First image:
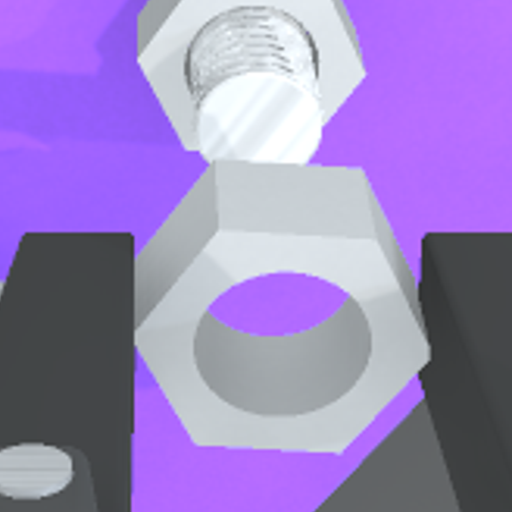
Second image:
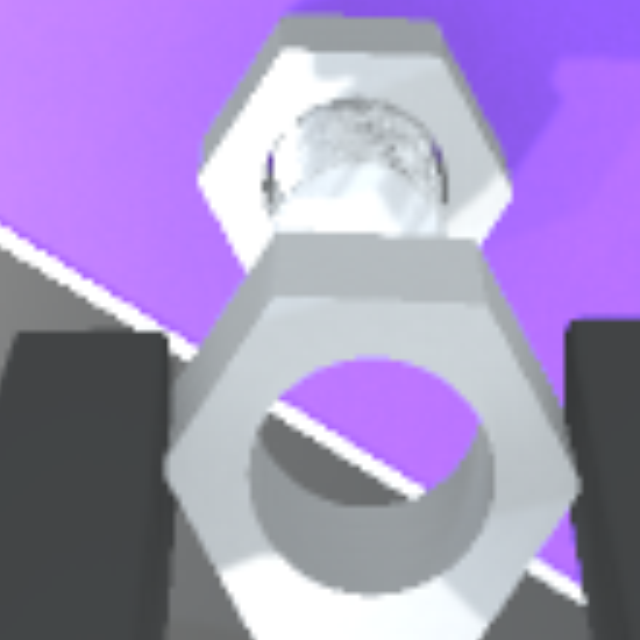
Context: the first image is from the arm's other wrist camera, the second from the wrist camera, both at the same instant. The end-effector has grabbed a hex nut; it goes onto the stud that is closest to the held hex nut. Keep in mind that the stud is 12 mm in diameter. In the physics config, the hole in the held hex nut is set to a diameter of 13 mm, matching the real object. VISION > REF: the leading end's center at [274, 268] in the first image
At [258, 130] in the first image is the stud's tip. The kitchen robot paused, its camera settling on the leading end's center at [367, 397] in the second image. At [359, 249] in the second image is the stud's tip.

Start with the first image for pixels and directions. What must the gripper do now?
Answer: It's lined up and straight, so guide it straight on.
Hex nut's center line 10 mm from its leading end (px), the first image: [282, 345]
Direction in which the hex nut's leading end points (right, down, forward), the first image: [0.00, -0.53, 0.85]
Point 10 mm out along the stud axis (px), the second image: [362, 306]
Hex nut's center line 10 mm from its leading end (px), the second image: [371, 475]
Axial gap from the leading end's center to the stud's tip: 22.7 mm
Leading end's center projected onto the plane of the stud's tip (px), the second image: [359, 255]
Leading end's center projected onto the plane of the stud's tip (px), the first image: [258, 126]
